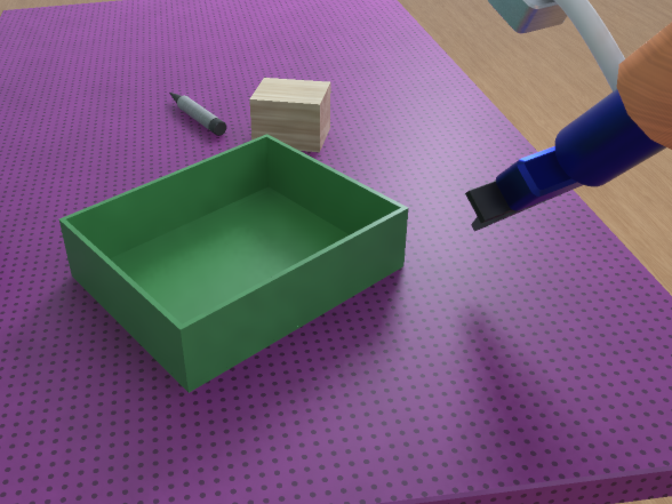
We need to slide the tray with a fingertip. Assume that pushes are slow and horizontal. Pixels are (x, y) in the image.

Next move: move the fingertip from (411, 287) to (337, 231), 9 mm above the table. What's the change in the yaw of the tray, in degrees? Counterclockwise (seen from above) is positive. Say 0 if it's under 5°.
20
